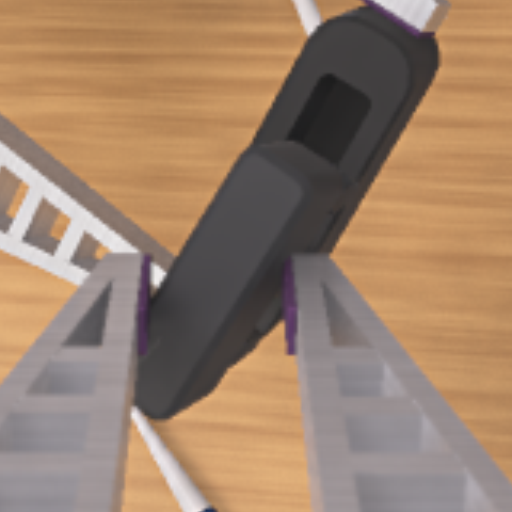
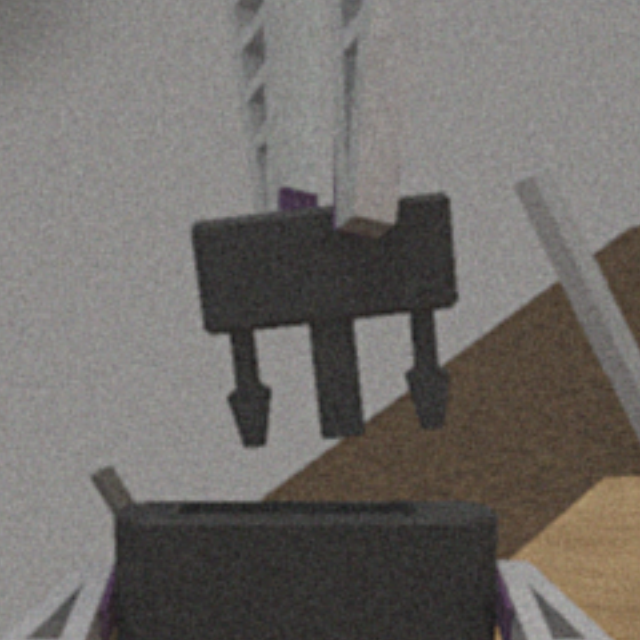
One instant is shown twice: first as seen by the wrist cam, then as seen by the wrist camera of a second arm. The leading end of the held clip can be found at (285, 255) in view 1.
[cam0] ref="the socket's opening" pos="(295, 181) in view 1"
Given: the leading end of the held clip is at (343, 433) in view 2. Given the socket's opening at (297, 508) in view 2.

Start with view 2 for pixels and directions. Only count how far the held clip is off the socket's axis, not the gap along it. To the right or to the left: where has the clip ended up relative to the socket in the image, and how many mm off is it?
To the right, 6.9 mm

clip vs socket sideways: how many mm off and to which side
6.9 mm, right

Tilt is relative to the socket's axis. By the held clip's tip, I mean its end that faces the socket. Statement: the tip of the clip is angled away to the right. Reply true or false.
true

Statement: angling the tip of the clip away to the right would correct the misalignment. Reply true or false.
false

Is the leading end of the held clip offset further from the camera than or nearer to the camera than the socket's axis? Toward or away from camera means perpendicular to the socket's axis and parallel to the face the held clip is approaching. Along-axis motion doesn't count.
further

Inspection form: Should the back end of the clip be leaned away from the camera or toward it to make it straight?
The back end should be leaned 5° away from the camera.

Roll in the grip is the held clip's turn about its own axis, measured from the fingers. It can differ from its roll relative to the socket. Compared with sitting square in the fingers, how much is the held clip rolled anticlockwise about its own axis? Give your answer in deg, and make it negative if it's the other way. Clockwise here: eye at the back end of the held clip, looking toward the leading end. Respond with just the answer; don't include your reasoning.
-33

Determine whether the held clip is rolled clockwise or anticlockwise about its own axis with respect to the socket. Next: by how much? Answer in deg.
2° clockwise
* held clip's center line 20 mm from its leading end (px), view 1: (240, 273)
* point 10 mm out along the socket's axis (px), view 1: (276, 195)
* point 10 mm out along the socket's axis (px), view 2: (297, 442)
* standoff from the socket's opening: 10.7 mm
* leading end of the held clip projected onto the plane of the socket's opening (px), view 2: (342, 502)
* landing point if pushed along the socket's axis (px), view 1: (304, 237)
